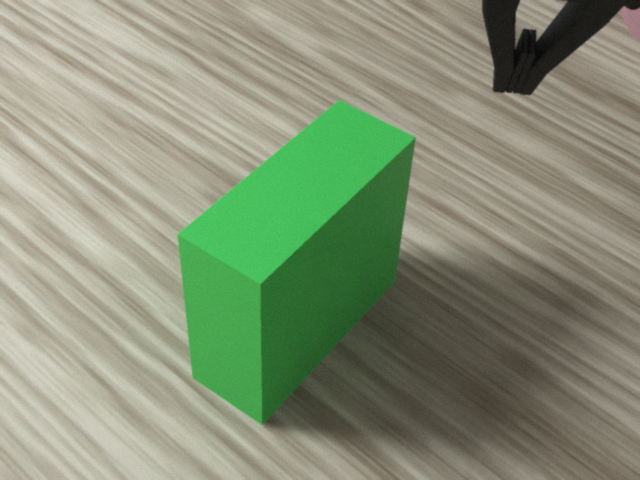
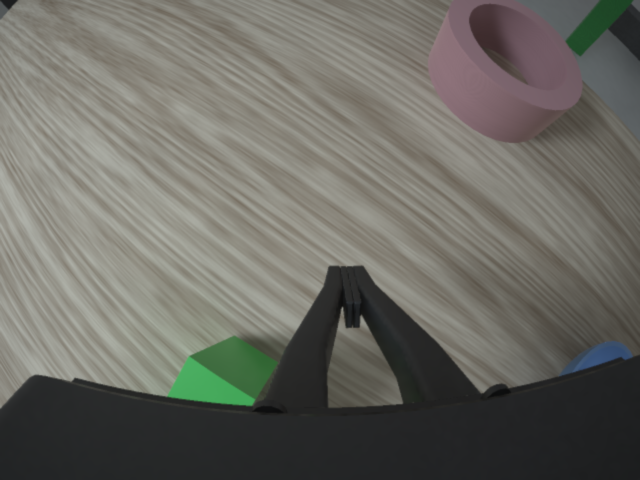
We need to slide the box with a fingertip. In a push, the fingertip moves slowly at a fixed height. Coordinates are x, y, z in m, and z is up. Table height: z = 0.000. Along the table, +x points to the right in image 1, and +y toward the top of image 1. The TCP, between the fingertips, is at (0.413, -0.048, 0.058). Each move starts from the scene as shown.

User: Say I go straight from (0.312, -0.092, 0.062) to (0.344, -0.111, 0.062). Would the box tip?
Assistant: Yes

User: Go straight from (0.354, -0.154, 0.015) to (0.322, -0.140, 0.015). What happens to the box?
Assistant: It slides, and turns clockwise by about 25° (seen from above).

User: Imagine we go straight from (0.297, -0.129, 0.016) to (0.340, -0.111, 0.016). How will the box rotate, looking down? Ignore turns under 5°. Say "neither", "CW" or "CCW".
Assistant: CCW

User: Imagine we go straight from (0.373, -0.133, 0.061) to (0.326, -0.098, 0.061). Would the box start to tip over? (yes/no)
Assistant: yes

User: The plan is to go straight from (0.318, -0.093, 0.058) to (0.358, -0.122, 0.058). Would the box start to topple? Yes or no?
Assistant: Yes
